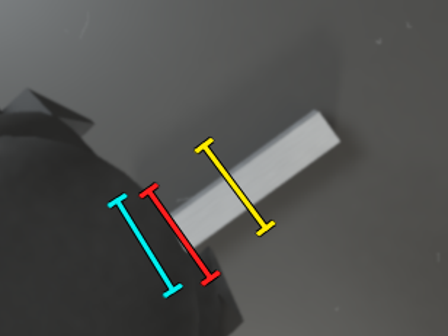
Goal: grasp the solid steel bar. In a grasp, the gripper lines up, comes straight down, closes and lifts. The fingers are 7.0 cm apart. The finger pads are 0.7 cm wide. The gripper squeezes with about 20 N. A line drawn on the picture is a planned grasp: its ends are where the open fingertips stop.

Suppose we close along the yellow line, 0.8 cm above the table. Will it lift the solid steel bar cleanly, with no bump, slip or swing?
Yes.
